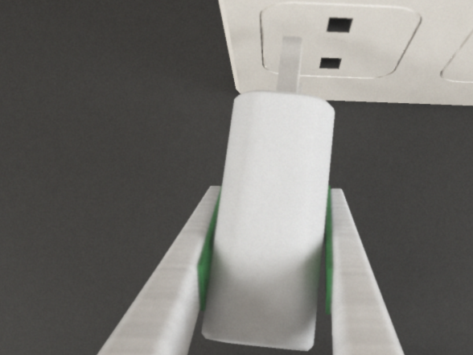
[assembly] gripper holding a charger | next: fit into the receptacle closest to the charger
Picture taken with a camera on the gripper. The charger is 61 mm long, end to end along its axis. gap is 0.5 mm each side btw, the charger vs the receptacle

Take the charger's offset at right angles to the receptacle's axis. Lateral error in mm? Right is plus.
-9.1 mm
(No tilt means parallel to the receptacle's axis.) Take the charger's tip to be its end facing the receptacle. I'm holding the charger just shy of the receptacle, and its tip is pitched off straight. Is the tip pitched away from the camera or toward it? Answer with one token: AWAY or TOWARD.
AWAY
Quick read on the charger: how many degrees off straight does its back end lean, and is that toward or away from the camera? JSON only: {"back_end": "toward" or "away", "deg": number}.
{"back_end": "toward", "deg": 6}
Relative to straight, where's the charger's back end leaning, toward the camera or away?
It's leaning toward the camera.
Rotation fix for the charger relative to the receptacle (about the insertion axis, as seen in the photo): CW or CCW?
CW
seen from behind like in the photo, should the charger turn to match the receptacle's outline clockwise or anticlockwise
clockwise
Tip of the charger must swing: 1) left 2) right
1
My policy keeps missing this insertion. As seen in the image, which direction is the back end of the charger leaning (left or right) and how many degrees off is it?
Left, 4 degrees
